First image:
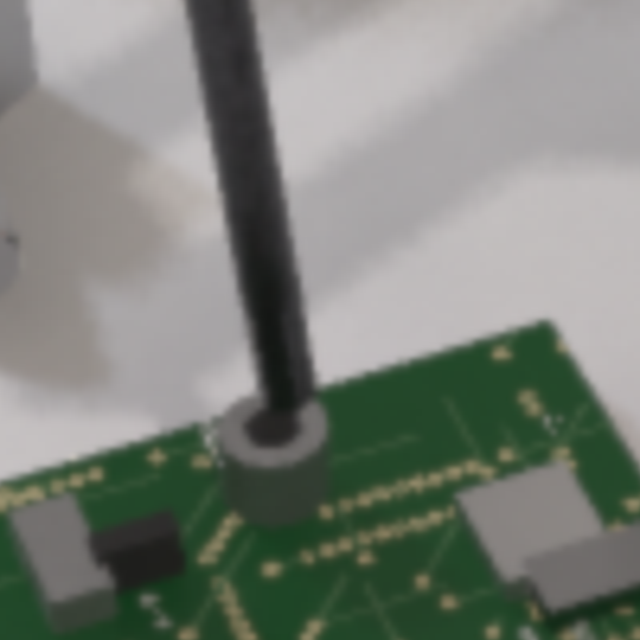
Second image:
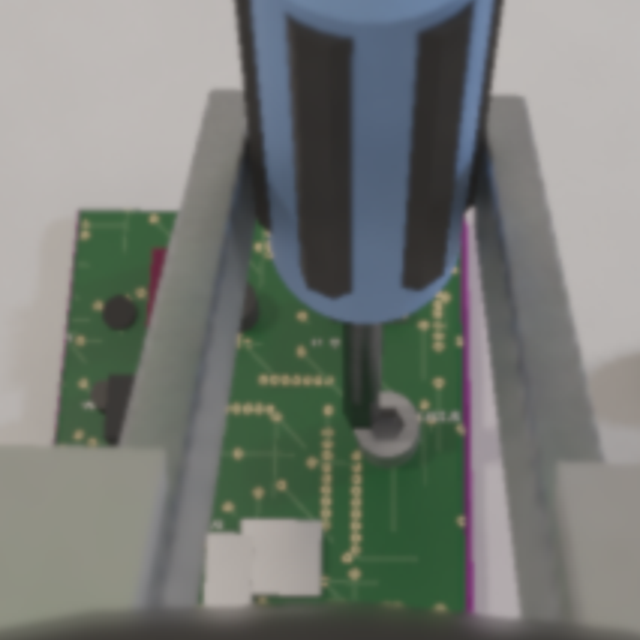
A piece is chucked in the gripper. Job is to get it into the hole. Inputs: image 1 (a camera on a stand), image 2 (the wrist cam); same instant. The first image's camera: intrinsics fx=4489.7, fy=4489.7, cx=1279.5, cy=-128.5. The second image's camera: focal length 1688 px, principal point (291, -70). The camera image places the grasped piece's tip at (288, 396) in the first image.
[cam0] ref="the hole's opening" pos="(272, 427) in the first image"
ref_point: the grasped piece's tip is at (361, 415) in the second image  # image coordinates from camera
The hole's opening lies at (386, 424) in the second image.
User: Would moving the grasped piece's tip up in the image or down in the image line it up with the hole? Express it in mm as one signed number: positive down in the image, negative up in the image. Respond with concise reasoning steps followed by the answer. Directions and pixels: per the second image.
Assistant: Leading end at (361, 415), hole at (386, 424)
Gap along the axis ≈ 5.8 mm
Pushed straight in, it lands at (362, 426)
Its miss has a component of 2.3 px down in the image
Scale that way ≈ 8.03 px/mm
Offset = 2.3 / 8.03 = 0.3 mm
=> -0.3
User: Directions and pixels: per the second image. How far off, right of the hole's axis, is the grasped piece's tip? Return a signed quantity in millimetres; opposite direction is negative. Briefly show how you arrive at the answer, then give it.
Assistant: Leading end at (361, 415), hole at (386, 424)
Gap along the axis ≈ 5.8 mm
Pushed straight in, it lands at (362, 426)
Its miss has a component of 23.8 px left
Scale that way ≈ 7.94 px/mm
Offset = 23.8 / 7.94 = 3.0 mm
=> -3.0
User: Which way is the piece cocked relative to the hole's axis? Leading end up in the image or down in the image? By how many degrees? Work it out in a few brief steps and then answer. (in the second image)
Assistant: Leading end at (361, 415)
50 mm back along its center line: (364, 246)
If it were straight, that would be at (345, 286)
The difference has a component of 40.3 px up in the image
At about 9.84 px/mm, that's 40.3 / 9.84 = 4.1 mm
Its back end leans asin(4.1 / 50) = 5° that way, so its leading end points down in the image
=> down, 5°
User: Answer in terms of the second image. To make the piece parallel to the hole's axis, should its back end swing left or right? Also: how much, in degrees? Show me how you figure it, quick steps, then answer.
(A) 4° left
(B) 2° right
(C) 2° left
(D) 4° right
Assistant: Leading end at (361, 415)
50 mm back along its center line: (364, 246)
If it were straight, that would be at (345, 286)
The difference has a component of 19.3 px right
At about 10.19 px/mm, that's 19.3 / 10.19 = 1.9 mm
Its back end leans asin(1.9 / 50) = 2° that way, so its leading end points left
=> C
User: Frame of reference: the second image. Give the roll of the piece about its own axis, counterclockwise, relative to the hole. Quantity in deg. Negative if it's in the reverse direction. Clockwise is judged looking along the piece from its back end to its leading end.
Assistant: 0
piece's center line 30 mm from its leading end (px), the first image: (233, 88)
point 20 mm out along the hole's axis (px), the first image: (262, 229)
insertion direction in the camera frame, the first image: [-0.10, 0.79, 0.61]
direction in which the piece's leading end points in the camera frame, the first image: [-0.01, 0.79, 0.62]
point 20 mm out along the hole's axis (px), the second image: (383, 381)
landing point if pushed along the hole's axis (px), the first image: (291, 452)
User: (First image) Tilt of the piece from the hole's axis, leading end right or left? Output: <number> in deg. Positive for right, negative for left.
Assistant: +5
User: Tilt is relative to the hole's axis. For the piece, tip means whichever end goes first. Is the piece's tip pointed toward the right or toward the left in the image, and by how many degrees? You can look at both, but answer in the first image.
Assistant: Toward the right, 5°
